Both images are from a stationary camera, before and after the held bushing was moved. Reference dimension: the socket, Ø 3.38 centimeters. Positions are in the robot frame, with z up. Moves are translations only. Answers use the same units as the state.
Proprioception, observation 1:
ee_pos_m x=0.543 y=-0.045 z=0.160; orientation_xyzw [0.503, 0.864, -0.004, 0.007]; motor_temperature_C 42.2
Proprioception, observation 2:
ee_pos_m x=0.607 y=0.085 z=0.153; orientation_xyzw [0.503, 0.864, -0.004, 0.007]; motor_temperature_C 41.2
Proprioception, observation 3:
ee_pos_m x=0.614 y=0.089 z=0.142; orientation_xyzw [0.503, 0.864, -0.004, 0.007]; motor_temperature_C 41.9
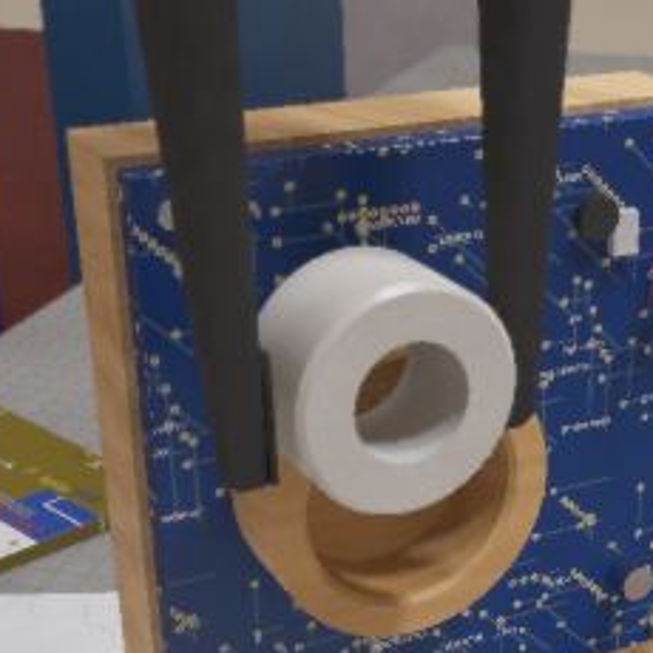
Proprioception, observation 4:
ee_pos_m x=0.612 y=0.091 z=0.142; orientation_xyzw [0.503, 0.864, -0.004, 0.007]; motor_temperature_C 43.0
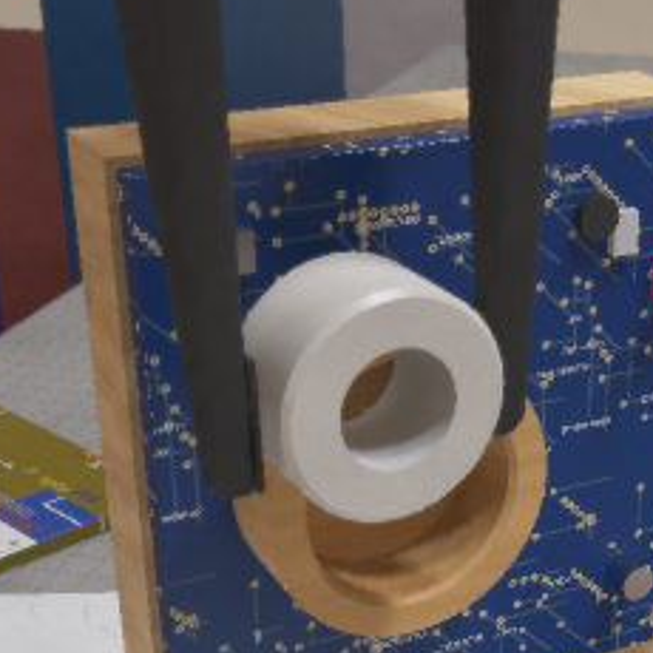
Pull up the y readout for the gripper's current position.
0.091 m
